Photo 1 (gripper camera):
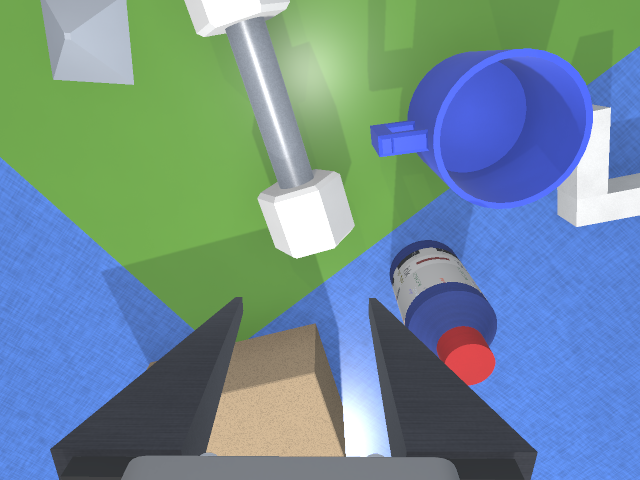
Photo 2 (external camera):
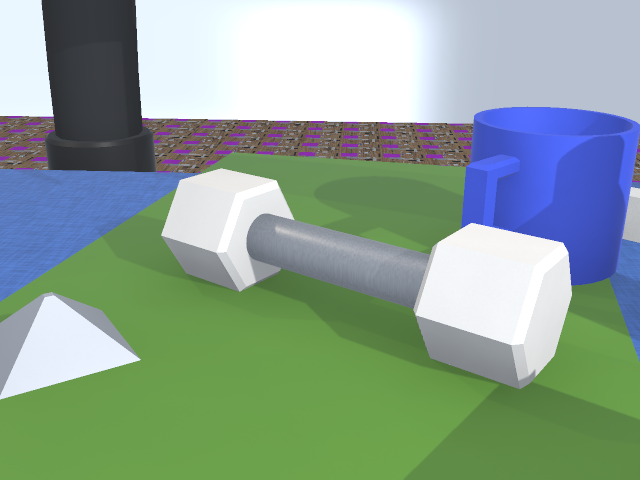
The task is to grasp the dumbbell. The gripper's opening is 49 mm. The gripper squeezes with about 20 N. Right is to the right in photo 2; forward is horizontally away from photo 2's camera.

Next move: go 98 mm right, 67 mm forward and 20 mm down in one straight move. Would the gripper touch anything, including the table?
No
